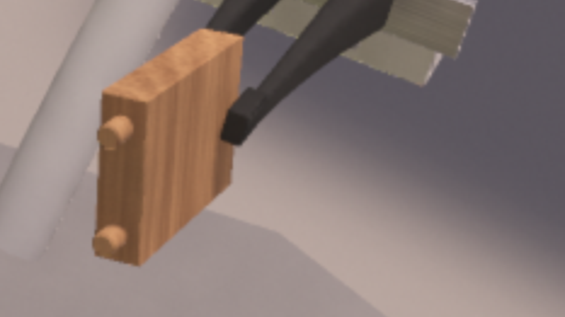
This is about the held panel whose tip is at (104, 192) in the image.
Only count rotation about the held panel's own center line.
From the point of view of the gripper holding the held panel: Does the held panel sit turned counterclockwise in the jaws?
No
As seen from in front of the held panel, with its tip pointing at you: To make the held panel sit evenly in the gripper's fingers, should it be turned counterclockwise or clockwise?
Clockwise
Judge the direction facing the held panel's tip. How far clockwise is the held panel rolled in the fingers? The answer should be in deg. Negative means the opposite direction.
-12
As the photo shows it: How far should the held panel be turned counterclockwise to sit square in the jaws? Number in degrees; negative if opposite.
-12
